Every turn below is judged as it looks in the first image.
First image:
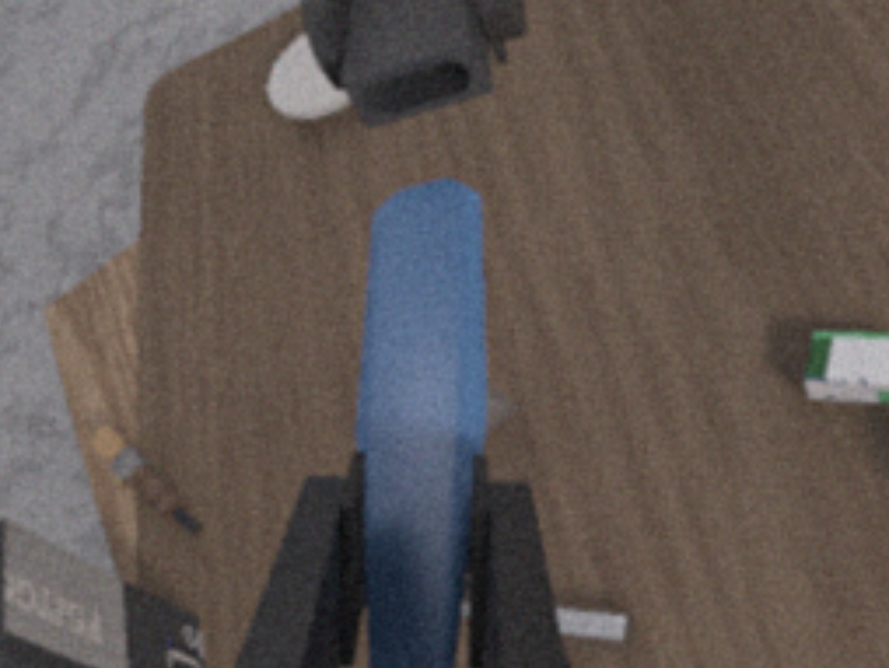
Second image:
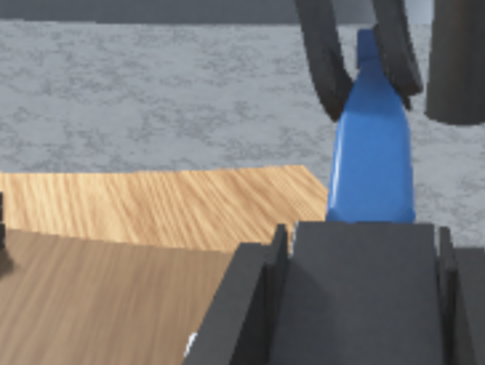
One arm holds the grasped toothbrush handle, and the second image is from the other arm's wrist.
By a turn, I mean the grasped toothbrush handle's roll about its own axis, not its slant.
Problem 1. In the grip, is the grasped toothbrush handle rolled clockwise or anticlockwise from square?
anticlockwise

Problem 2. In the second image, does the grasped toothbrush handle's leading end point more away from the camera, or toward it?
toward
